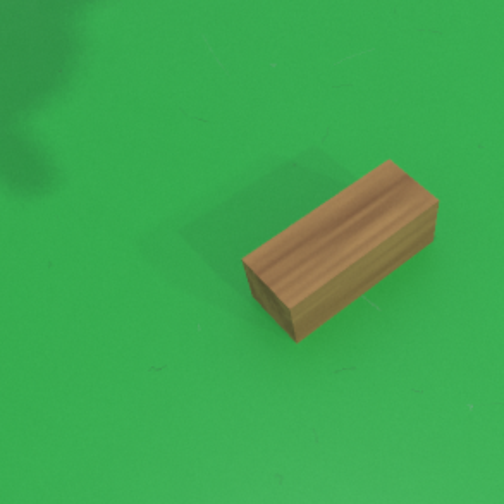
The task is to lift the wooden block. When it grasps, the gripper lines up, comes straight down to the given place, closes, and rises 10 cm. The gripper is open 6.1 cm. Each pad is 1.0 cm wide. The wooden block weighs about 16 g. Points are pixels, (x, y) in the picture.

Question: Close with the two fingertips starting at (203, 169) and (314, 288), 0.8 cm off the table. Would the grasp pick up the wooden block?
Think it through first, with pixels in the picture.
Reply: Way in: a finger hits the wooden block at (326, 259).
Answer: No.
